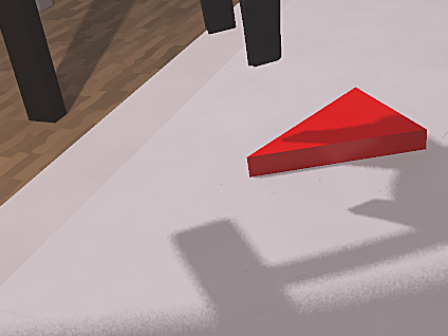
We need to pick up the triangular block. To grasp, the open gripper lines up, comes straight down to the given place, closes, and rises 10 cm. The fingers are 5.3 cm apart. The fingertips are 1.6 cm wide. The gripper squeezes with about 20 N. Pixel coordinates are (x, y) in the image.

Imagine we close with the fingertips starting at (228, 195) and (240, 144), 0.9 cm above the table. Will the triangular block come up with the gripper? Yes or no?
No
